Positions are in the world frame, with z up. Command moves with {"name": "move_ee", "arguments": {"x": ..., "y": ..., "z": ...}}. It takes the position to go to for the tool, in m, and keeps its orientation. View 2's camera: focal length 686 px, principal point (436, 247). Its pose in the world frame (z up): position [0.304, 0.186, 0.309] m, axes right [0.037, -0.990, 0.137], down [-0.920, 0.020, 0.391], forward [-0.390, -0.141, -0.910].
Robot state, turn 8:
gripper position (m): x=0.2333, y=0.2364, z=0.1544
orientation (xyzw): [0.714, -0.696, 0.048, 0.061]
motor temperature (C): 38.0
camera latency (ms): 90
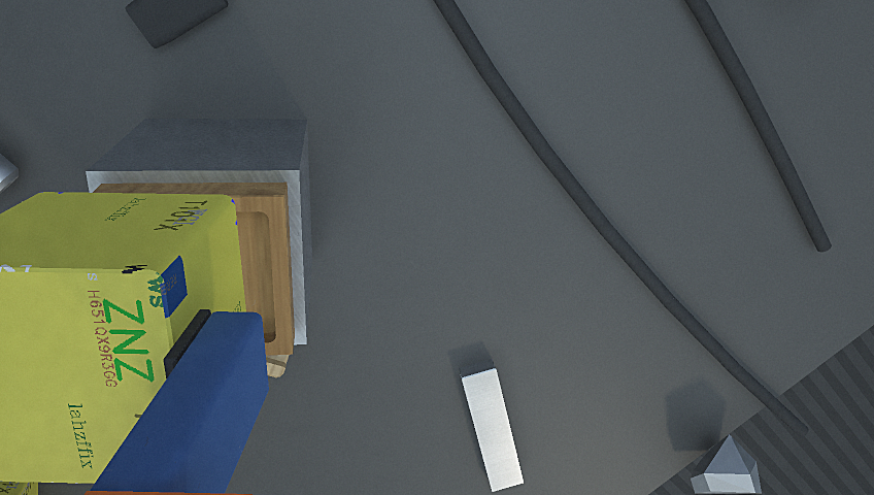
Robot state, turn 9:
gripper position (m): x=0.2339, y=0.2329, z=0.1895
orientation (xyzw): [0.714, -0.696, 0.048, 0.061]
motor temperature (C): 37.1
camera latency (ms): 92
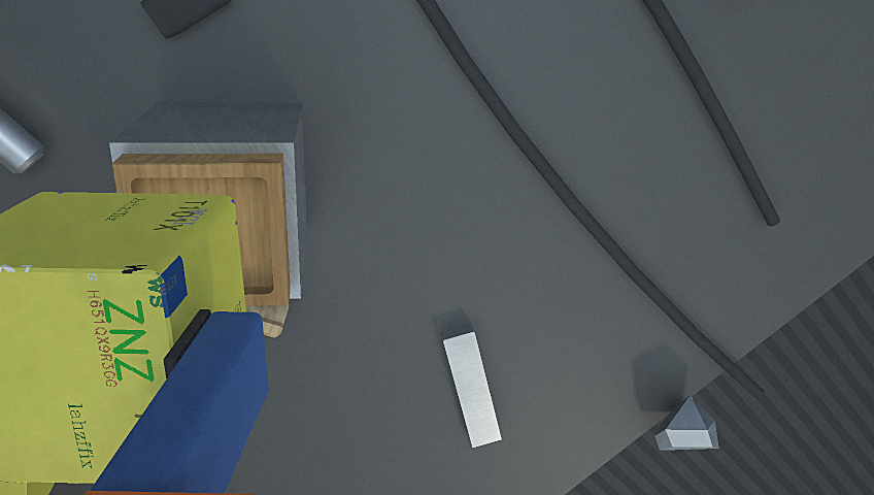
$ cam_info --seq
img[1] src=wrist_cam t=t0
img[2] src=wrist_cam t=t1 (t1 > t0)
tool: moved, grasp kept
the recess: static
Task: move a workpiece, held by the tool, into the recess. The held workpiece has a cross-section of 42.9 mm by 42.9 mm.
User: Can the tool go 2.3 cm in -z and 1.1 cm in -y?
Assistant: {"name": "move_ee", "arguments": {"x": 0.2339, "y": 0.2219, "z": 0.1665}}
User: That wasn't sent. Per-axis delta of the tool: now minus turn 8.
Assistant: x=0.0006, y=-0.0035, z=0.0351
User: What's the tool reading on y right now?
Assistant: 0.2329
